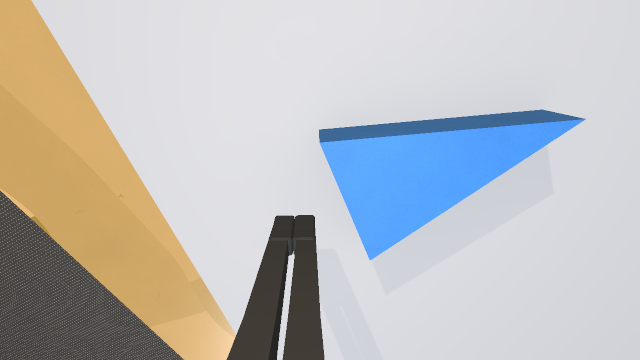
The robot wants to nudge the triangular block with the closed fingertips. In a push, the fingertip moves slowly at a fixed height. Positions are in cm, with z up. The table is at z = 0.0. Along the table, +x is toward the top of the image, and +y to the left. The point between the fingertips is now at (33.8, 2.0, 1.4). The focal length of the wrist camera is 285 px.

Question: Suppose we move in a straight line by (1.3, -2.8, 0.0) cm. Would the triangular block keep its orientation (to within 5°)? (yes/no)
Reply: yes
